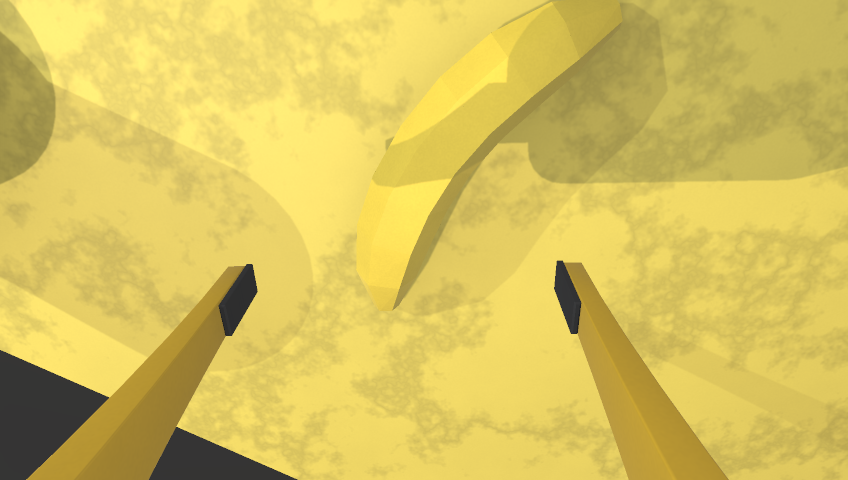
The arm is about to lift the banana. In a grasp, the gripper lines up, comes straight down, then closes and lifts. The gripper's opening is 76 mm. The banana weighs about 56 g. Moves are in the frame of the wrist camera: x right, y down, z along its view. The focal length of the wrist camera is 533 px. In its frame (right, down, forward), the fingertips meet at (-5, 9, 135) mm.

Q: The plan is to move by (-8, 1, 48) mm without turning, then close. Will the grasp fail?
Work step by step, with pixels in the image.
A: Open fingertips: (275, 271) and (495, 269)
Their height above the table: 31 mm
Way in: clear.
Between the pads: nothing. They close 6 mm short of it.
Answer: Yes

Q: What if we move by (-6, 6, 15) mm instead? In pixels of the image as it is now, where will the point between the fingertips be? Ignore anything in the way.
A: (383, 292)

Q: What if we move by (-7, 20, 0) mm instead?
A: (377, 355)

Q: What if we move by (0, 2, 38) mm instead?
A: (408, 273)

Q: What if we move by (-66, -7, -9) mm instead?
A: (121, 249)

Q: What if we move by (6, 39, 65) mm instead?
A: (427, 368)

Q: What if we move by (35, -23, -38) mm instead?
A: (586, 163)
